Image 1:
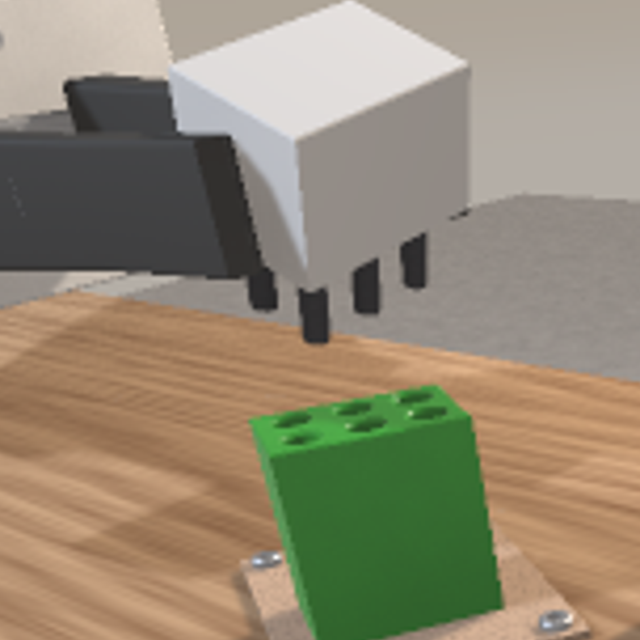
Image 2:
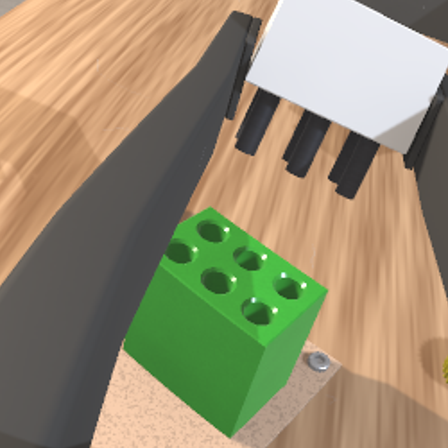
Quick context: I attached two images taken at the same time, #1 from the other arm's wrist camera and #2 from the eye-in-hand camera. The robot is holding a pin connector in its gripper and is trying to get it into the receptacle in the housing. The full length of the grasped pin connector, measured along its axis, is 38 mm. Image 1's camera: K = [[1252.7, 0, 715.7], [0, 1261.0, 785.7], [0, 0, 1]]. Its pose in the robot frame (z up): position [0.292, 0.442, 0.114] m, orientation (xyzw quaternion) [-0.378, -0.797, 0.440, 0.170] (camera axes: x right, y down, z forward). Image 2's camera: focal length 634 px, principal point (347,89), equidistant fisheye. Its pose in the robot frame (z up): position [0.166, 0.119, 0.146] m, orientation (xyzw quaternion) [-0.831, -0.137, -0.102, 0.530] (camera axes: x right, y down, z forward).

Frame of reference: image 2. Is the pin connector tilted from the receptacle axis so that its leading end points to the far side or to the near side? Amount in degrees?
near side, 23°
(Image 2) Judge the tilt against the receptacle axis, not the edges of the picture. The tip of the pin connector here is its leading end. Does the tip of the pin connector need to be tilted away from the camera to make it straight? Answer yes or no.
yes
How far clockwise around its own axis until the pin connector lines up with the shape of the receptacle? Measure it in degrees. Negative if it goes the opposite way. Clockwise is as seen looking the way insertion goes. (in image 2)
32
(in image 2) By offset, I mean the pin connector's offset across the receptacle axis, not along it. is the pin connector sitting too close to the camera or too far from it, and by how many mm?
too far from the camera, 11.1 mm
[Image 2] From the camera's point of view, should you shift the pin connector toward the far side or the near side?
The near side
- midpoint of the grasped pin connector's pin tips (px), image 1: (341,292)
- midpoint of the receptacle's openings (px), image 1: (358,417)
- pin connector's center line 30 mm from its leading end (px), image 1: (328,120)
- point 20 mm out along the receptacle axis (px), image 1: (334,308)
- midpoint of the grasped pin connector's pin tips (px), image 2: (292,167)
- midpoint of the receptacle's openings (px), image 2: (234,269)
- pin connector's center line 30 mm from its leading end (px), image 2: (350,47)
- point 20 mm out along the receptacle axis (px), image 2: (254,204)
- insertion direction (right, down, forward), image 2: [-0.31, 0.85, 0.42]
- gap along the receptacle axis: 25.0 mm
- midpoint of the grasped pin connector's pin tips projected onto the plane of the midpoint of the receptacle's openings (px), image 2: (265,247)
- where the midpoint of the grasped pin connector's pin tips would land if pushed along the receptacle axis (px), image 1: (372,434)
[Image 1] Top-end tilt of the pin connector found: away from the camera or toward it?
The top end is tilted 23° toward the camera.
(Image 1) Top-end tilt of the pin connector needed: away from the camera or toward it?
The top end needs tilting 23° away from the camera.
